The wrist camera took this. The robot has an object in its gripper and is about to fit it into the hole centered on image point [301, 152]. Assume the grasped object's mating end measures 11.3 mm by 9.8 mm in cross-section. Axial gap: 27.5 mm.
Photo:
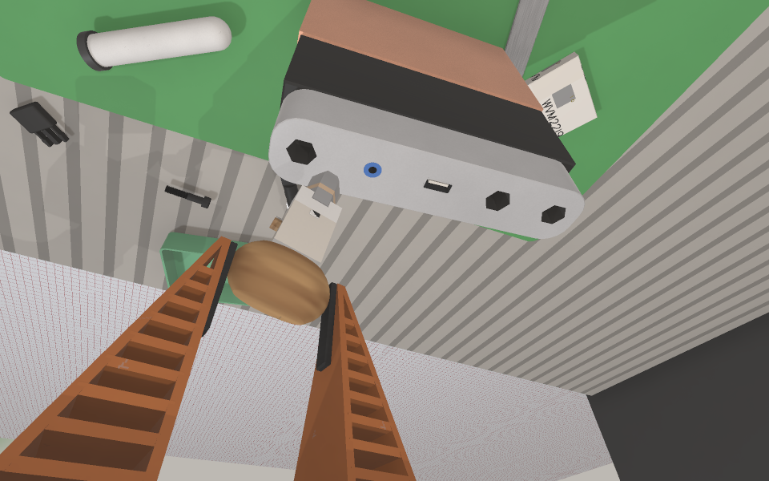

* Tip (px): (328, 179)
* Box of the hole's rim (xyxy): [286, 139, 316, 164]
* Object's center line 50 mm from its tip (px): (277, 289)
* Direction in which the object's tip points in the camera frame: [0.18, -0.70, 0.69]
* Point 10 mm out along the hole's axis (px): (298, 166)
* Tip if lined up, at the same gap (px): (292, 193)
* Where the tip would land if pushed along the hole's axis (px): (333, 139)
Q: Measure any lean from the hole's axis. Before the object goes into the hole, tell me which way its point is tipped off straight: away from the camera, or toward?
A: Toward
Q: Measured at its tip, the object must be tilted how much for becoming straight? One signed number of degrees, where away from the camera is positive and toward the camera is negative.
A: +4°
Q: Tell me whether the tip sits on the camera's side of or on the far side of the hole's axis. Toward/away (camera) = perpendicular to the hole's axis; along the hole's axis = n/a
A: Camera's side
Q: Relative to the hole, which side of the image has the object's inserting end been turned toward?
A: Right
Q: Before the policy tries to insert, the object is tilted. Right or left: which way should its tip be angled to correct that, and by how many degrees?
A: Left, 11 degrees
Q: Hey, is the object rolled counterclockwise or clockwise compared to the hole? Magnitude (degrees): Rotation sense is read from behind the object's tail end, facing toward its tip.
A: Clockwise, 15°
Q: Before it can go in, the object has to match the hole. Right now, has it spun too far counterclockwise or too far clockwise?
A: clockwise
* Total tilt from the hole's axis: 12°
